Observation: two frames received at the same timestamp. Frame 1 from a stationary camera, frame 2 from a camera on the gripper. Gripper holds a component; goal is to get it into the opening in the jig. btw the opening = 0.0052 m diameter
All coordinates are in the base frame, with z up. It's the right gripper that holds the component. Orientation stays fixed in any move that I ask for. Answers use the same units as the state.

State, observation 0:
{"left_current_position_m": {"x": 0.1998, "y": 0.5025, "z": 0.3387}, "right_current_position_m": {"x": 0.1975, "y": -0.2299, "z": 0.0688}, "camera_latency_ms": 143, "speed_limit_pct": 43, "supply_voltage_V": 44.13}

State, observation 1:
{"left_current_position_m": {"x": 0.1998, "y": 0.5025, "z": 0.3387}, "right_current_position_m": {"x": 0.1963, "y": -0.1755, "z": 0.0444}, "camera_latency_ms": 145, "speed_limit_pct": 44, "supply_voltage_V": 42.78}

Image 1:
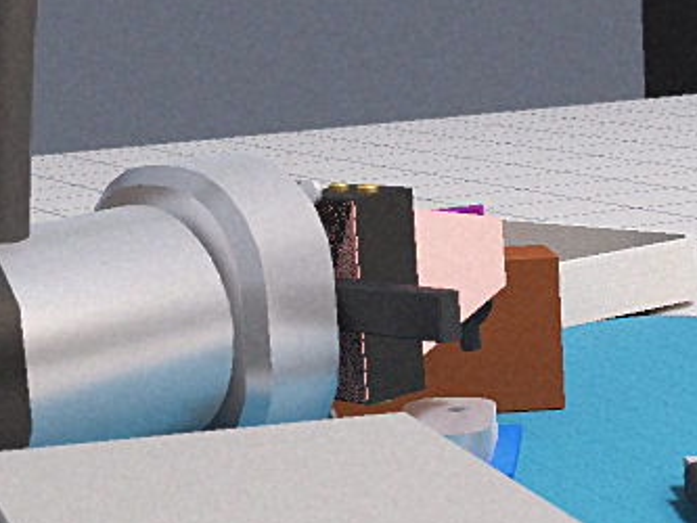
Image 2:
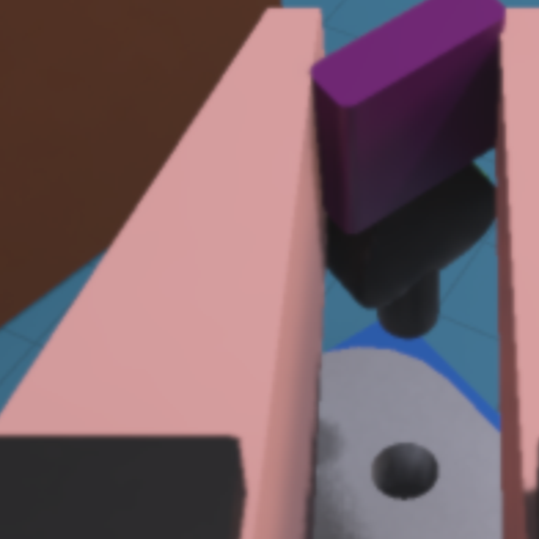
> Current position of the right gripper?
{"x": 0.1963, "y": -0.1755, "z": 0.0444}
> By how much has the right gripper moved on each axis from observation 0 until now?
{"x": -0.0012, "y": 0.0544, "z": -0.0244}
